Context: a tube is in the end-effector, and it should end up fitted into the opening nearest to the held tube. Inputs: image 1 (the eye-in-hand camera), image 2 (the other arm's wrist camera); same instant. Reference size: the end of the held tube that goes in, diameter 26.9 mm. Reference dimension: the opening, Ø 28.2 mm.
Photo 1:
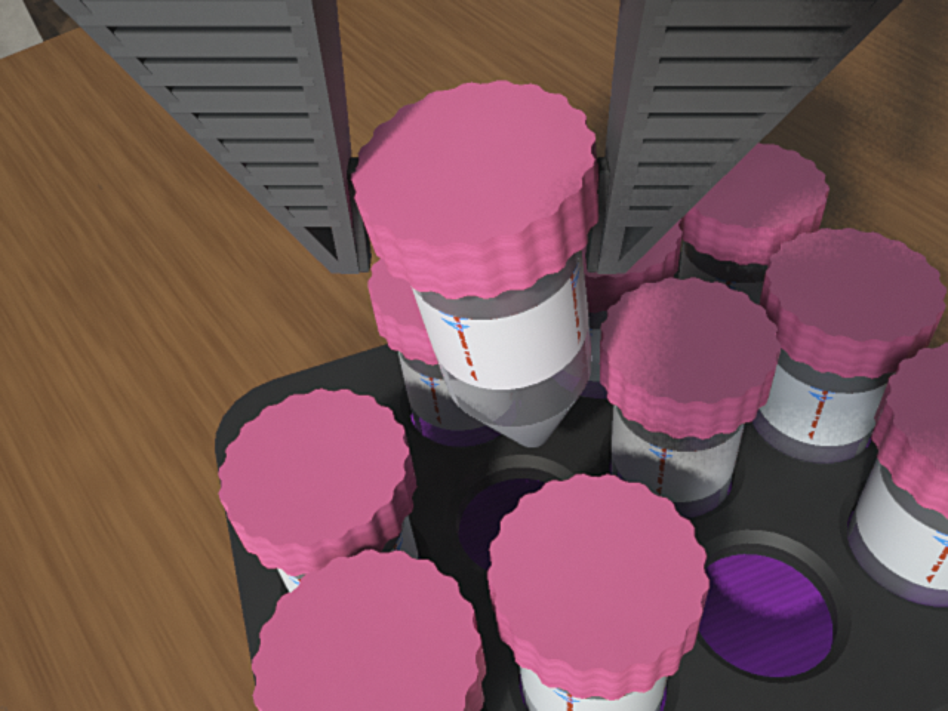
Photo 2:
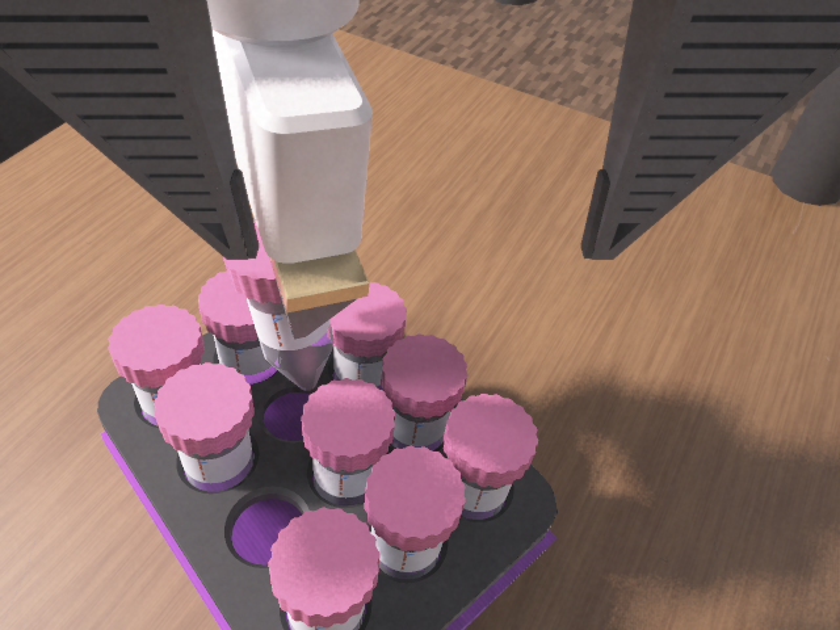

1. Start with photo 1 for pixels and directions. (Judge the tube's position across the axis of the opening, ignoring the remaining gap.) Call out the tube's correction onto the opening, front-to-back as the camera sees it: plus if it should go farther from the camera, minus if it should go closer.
-5.1 mm

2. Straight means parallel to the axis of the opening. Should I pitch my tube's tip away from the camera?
No.

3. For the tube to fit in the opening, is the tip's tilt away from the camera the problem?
Yes

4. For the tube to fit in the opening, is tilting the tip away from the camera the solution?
No

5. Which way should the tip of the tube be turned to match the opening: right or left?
Left

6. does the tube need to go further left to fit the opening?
yes
